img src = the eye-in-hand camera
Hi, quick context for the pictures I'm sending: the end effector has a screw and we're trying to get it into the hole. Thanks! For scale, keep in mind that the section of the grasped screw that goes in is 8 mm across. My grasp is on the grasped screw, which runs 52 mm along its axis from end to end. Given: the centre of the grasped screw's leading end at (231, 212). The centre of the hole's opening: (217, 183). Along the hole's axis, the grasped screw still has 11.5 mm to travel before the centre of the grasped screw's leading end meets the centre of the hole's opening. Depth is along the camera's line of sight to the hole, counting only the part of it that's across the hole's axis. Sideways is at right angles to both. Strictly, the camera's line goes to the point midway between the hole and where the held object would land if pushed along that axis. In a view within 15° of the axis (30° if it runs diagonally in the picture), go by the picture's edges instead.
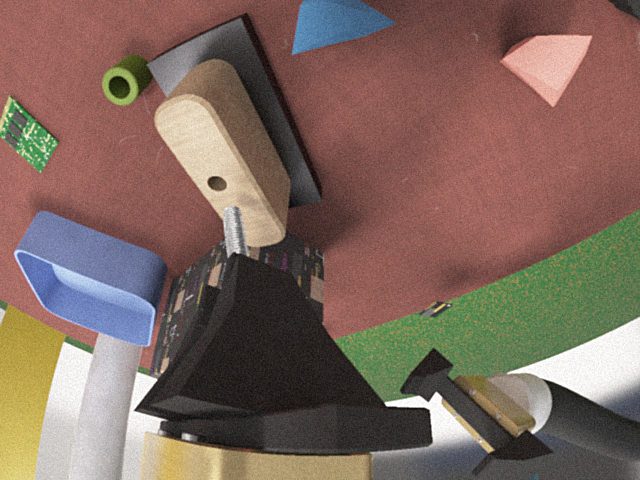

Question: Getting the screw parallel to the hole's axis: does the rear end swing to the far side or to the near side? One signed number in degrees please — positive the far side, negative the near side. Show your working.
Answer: Leading end at (231, 212)
10 mm back along its center line: (234, 230)
If it were straight, that would be at (227, 231)
The difference has a component of 2.5 px to the near side
At about 1.61 px/mm, that's 2.5 / 1.61 = 1.6 mm
Its rear end leans asin(1.6 / 10) = 9° that way, so its leading end points to the far side
=> +9
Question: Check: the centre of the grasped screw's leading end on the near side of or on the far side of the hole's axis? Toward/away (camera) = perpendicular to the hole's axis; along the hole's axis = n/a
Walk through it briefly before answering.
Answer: Leading end at (231, 212), hole at (217, 183)
Gap along the axis ≈ 11.5 mm
Pushed straight in, it lands at (237, 193)
Its miss has a component of 3.0 px to the far side
Scale that way ≈ 1.67 px/mm
Offset = 3.0 / 1.67 = 1.8 mm
=> far side
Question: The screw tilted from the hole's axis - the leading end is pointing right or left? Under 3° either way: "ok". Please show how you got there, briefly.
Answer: Leading end at (231, 212)
10 mm back along its center line: (234, 230)
If it were straight, that would be at (227, 231)
The difference has a component of 6.4 px right
At about 2.58 px/mm, that's 6.4 / 2.58 = 2.5 mm
Its rear end leans asin(2.5 / 10) = 14° that way, so its leading end points left
=> left
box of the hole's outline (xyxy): [207, 175, 227, 191]
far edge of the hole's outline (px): (215, 190)
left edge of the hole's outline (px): (207, 180)
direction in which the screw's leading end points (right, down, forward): [-0.28, -0.72, 0.64]
